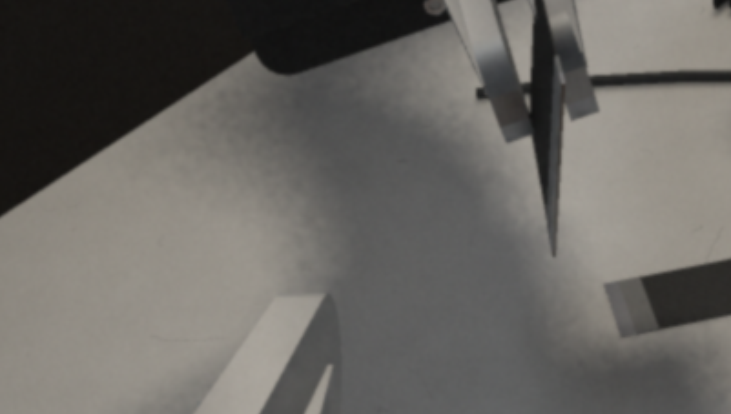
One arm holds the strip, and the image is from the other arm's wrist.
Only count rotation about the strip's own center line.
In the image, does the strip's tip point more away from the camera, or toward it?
Toward

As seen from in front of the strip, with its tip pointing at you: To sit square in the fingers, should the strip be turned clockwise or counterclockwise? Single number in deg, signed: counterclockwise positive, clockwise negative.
20
